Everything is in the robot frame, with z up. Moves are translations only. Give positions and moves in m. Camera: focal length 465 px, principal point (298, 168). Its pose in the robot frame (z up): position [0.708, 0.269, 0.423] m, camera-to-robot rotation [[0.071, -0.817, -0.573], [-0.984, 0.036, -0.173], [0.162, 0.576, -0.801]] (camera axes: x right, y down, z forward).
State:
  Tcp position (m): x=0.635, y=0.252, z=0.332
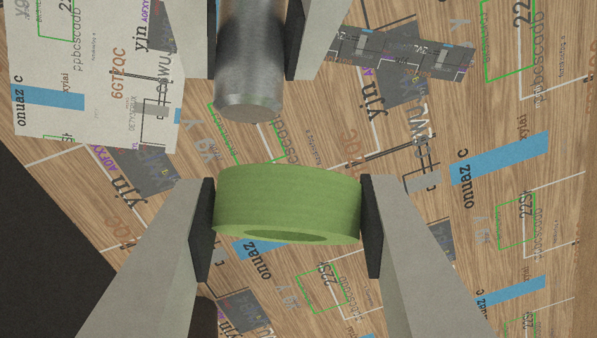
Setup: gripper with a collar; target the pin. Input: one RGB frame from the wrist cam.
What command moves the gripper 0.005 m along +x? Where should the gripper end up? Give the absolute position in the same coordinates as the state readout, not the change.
x=0.640, y=0.252, z=0.332
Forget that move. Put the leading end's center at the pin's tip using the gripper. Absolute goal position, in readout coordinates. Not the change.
x=0.641, y=0.261, z=0.308
